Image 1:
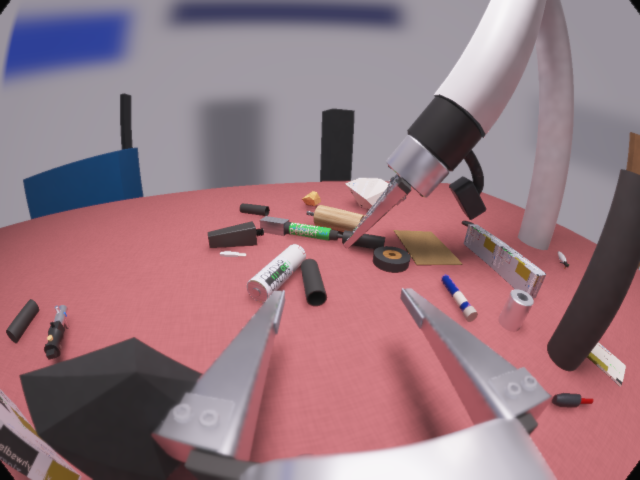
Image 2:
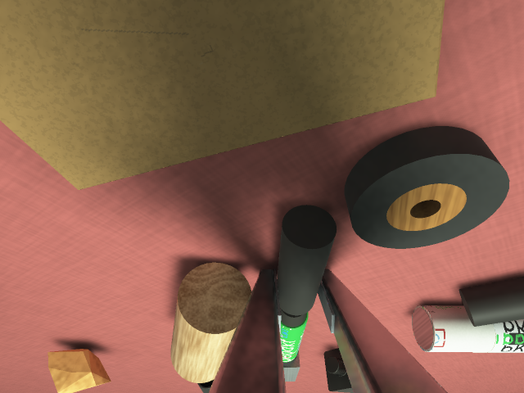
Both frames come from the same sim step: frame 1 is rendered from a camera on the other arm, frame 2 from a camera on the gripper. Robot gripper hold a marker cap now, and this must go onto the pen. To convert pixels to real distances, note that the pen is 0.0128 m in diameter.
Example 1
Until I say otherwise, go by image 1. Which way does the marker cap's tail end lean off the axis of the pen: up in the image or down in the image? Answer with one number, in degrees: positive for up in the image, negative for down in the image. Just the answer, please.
-0.1
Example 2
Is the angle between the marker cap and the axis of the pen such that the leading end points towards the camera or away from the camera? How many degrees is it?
0.2 degrees away
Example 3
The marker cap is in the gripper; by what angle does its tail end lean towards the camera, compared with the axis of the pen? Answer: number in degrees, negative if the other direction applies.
0.2
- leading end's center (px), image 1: (343, 237)
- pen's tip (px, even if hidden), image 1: (342, 236)
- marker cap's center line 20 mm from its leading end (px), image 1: (360, 239)
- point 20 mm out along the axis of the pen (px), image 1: (359, 239)
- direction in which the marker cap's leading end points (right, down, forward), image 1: [-0.94, -0.16, 0.29]
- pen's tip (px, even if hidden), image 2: (294, 298)
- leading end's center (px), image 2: (295, 296)
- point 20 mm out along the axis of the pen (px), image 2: (298, 275)
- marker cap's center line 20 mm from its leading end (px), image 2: (299, 272)
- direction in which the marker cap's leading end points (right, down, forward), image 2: [-0.01, 0.66, 0.75]
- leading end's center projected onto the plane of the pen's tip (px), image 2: (294, 297)
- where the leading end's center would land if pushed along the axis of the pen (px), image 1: (342, 236)
